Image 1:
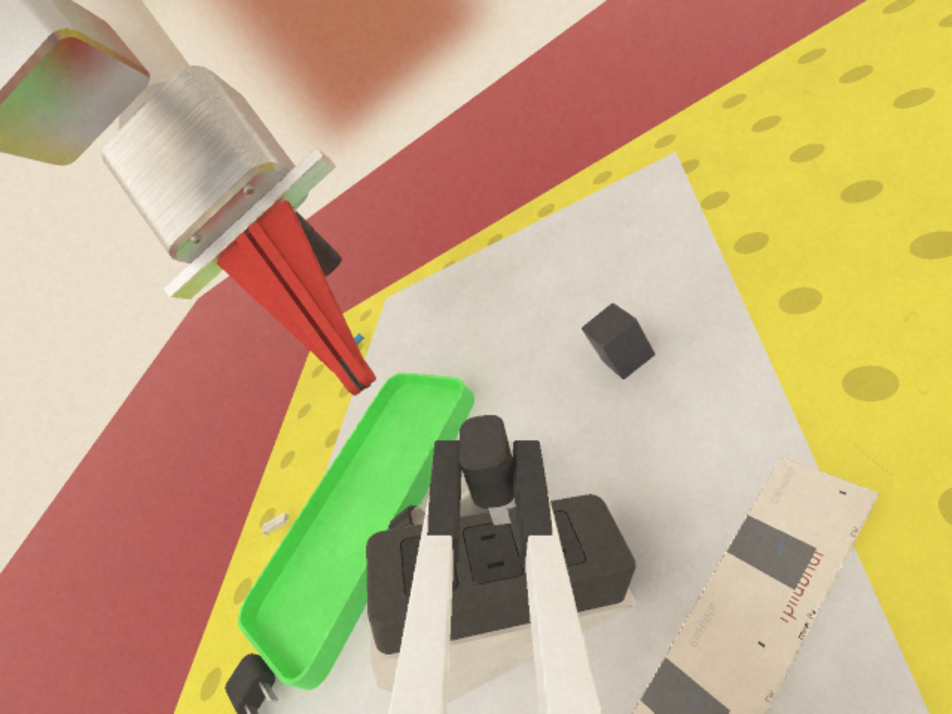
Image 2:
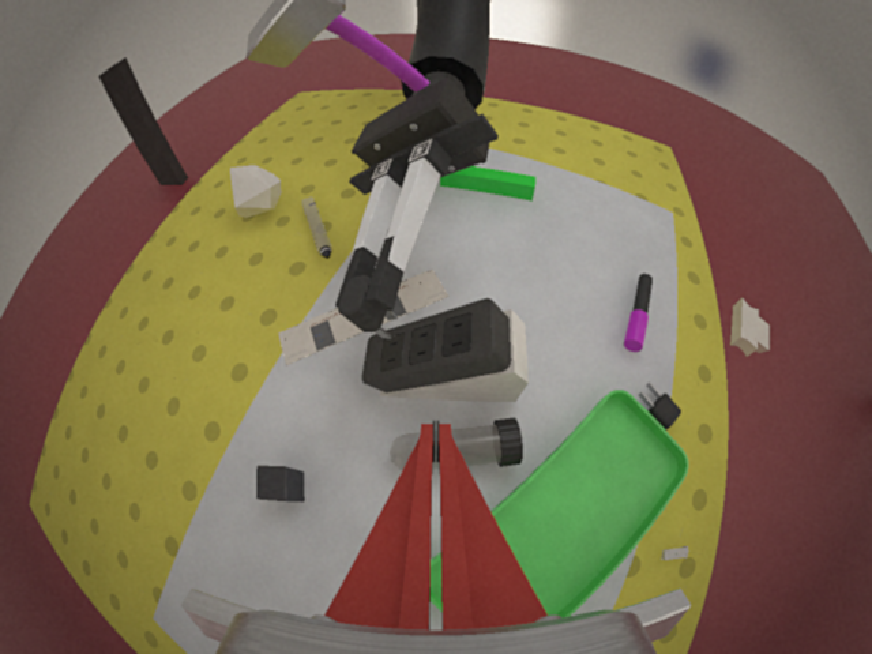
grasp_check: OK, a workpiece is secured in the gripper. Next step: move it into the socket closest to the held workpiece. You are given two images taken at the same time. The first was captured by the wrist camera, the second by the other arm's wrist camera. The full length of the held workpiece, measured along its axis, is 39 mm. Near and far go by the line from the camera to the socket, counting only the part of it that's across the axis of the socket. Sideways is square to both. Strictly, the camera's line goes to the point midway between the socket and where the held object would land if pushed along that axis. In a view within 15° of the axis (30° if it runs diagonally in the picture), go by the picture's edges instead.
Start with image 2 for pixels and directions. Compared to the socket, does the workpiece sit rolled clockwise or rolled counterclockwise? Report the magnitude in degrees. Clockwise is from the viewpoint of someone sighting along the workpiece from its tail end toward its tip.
clockwise, 12 degrees
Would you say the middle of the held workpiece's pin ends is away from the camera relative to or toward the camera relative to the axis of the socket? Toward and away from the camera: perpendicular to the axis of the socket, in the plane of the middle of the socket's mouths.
away
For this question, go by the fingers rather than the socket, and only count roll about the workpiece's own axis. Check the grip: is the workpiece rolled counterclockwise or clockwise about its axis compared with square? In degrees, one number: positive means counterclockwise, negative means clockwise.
0
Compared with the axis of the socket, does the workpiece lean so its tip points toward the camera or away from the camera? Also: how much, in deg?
away, 10 degrees
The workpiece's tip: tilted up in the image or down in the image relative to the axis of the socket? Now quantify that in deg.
down, 7 degrees
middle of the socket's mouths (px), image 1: (492, 550)
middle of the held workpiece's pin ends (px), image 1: (501, 508)
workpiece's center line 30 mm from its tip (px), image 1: (486, 457)
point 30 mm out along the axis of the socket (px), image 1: (494, 504)
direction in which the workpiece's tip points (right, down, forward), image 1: [0.20, 0.78, 0.59]
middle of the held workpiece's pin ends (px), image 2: (390, 327)
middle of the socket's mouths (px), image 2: (422, 344)
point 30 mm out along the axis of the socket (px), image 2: (391, 324)
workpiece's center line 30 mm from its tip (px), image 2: (362, 302)
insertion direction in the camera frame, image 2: [0.59, 0.42, 0.69]
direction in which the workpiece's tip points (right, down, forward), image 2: [0.40, 0.45, 0.80]
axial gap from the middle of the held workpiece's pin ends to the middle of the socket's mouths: 0.027 m
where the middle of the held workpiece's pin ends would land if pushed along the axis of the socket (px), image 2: (418, 345)
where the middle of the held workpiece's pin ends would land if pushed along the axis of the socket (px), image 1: (499, 549)
